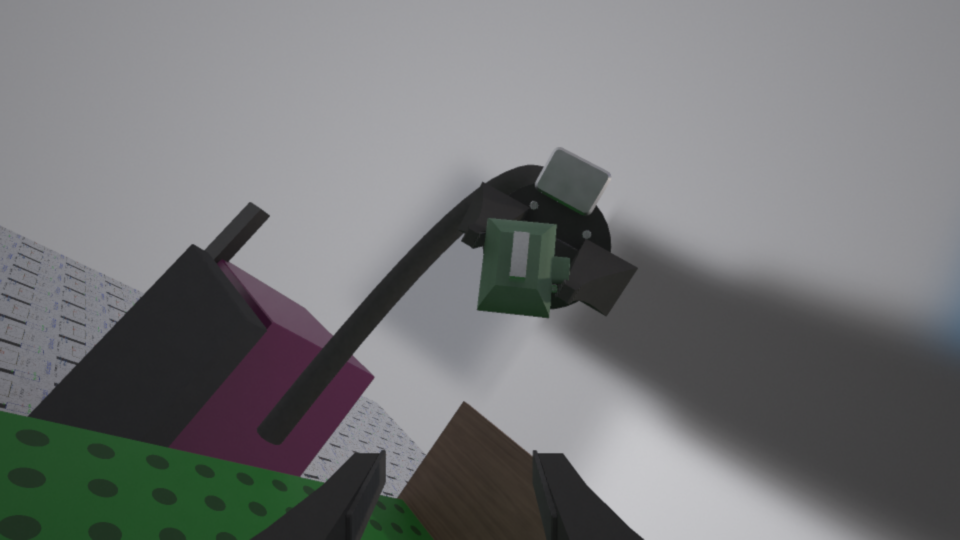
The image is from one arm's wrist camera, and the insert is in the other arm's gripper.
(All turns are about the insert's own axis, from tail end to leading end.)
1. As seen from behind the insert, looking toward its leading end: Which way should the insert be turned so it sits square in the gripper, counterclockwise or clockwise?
Counterclockwise

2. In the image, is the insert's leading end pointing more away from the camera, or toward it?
Toward
